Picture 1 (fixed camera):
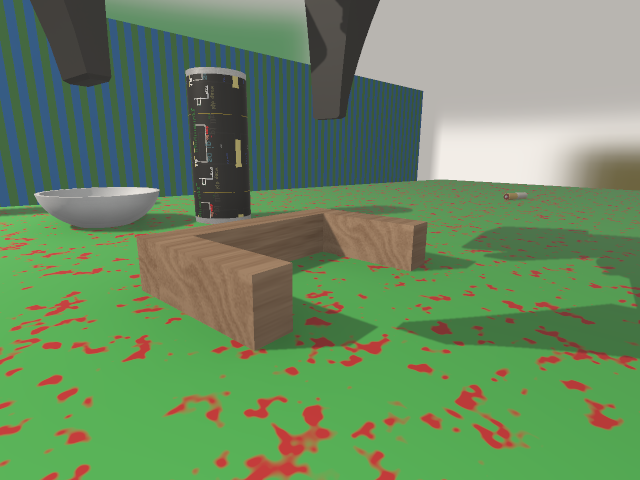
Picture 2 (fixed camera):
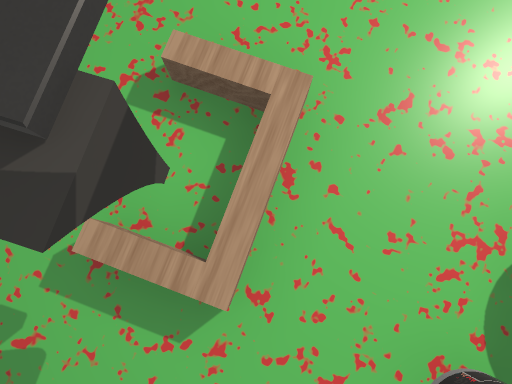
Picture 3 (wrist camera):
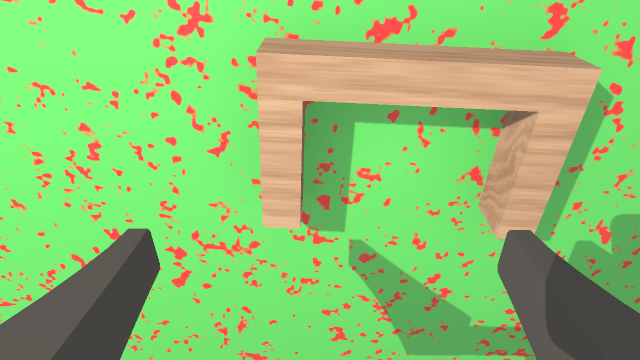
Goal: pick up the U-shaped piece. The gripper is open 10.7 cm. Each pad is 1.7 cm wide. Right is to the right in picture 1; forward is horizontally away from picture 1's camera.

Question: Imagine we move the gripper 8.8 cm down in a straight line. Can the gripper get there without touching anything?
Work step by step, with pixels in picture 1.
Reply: Path of the gripper's tip: (245, 106) to (252, 312)
Height above the table: 8.0 cm to -0.8 cm
After 8.1 cm, a finger hits the table at (319, 264).
Answer: No.
